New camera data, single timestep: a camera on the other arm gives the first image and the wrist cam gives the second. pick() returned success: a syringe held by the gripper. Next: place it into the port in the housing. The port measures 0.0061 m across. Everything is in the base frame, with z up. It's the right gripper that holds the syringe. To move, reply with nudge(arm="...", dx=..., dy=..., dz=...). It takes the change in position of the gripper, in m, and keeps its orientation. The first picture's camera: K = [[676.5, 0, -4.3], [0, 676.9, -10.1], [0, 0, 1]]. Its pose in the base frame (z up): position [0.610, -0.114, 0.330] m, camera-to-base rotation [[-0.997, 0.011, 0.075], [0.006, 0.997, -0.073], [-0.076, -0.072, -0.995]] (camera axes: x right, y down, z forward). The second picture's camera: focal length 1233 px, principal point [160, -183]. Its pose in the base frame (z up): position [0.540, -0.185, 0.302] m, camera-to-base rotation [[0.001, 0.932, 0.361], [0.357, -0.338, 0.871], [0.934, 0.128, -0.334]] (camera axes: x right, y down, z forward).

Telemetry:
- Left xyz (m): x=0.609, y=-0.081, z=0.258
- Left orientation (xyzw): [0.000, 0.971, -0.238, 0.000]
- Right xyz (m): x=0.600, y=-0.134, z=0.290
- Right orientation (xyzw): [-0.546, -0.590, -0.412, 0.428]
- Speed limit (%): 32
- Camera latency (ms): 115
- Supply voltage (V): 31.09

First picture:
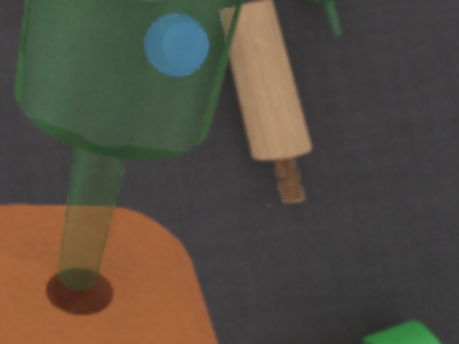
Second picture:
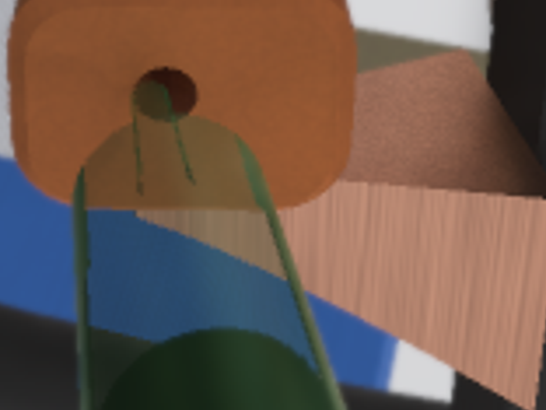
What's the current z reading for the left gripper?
0.258 m
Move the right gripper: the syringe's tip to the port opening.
nudge(arm="right", dx=0.000, dy=0.001, dz=0.001)
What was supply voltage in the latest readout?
31.09 V
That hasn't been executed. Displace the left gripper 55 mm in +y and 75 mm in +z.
nudge(arm="left", dx=0.000, dy=0.055, dz=0.075)
